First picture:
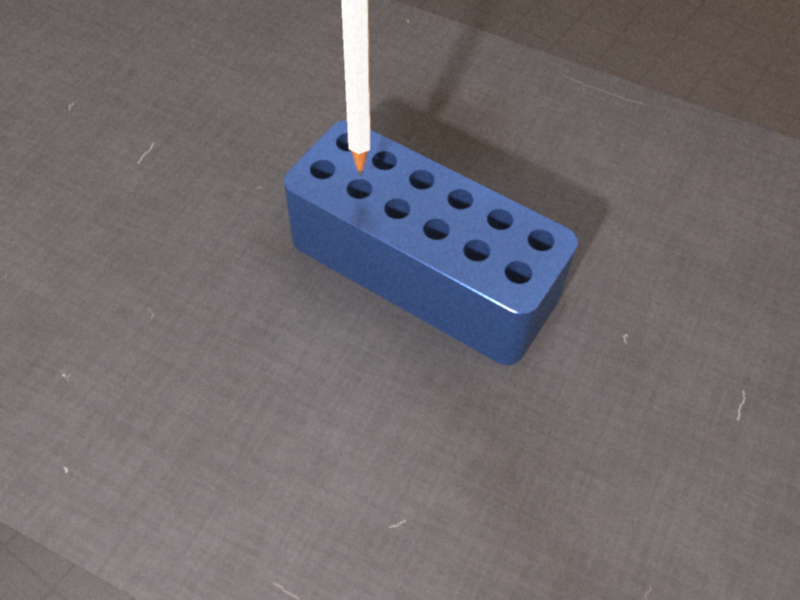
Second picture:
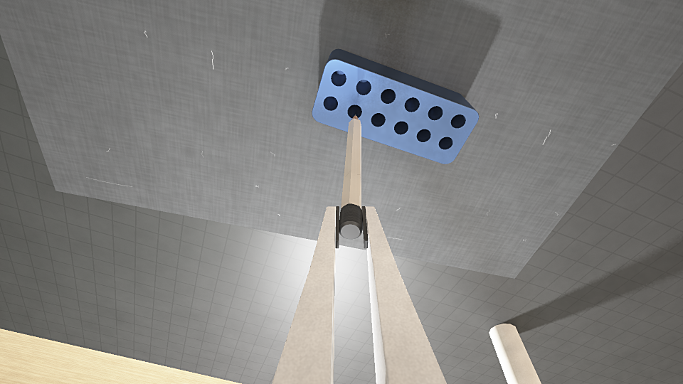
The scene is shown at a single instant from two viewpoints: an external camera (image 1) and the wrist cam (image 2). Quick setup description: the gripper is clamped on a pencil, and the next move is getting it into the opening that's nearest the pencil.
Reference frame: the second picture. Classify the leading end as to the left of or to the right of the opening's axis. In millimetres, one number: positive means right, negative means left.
0.7
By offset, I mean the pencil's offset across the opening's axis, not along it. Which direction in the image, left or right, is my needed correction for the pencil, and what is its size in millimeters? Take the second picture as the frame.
Left, 0.7 mm
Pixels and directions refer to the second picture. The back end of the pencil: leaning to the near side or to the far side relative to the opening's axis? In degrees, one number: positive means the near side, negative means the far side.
0
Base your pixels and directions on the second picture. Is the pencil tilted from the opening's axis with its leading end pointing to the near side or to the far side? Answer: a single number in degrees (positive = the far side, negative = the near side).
0
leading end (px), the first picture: (360, 176)
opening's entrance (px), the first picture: (359, 188)
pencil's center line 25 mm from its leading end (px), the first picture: (359, 136)
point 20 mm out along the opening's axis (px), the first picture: (358, 159)
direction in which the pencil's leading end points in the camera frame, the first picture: [-0.02, 0.54, 0.84]
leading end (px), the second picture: (355, 115)
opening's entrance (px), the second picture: (354, 111)
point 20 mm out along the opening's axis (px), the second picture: (354, 120)
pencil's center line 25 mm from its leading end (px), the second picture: (354, 127)
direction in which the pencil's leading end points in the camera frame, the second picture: [0.05, -0.55, 0.84]
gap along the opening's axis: 8.8 mm
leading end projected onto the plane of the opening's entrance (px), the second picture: (355, 111)
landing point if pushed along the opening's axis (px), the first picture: (361, 188)
